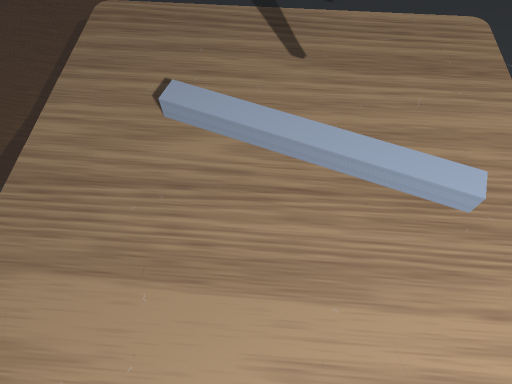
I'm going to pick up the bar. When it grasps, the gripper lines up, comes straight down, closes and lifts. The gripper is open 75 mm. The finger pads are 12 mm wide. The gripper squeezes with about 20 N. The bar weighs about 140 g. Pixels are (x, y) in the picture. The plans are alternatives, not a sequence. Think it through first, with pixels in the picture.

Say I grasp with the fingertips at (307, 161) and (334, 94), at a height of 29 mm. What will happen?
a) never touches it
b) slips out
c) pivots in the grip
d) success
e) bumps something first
Way in: clear.
Between the pads: nothing. They close 6 mm short of it.
Answer: a

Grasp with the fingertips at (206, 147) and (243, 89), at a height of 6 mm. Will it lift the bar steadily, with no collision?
Way in: clear.
The fingers overlap it by 17 mm from their tips.
Width at the pads: 25 mm
Once gripped, the pads press on it head-on.
Weight: about 140 g
Center of mass: (310, 141), 79 mm horizontally from the middle of where it's gripped
The pads can hold that.
Answer: Yes.
